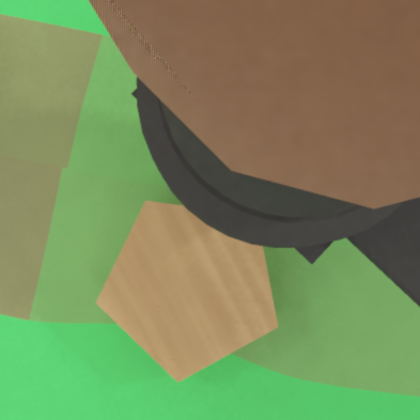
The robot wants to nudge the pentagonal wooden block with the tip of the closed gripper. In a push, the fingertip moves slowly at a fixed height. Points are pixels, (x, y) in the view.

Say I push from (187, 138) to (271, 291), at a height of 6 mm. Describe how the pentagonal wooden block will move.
It slides, and turns clockwise by about 40° (seen from above).
